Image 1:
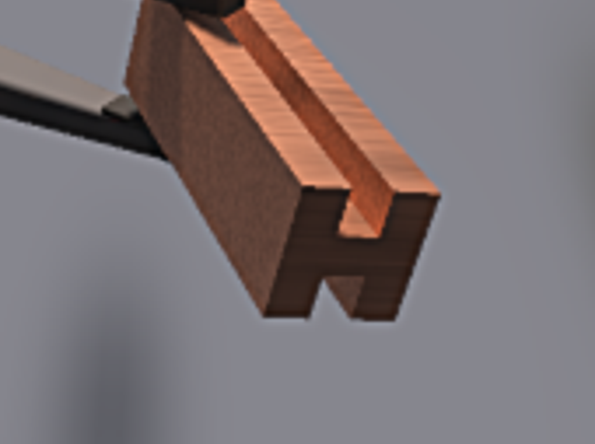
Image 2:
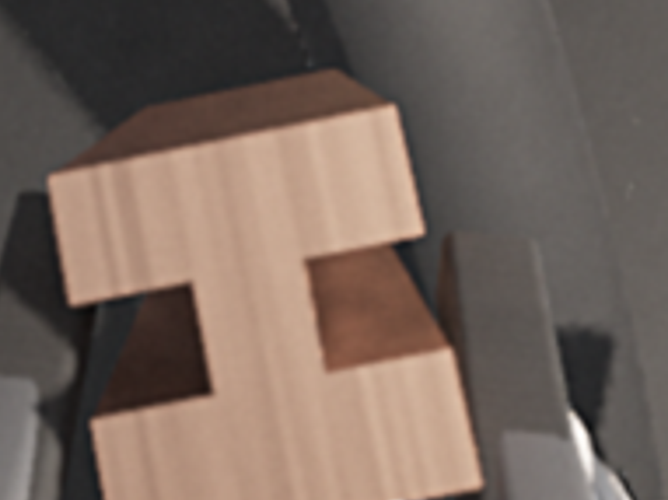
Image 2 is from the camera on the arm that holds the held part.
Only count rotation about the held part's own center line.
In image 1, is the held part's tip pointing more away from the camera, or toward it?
Toward
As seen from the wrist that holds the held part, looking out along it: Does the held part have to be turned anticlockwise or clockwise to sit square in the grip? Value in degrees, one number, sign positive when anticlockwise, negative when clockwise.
-16
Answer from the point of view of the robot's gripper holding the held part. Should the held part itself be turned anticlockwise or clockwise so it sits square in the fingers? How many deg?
Clockwise, 16 degrees
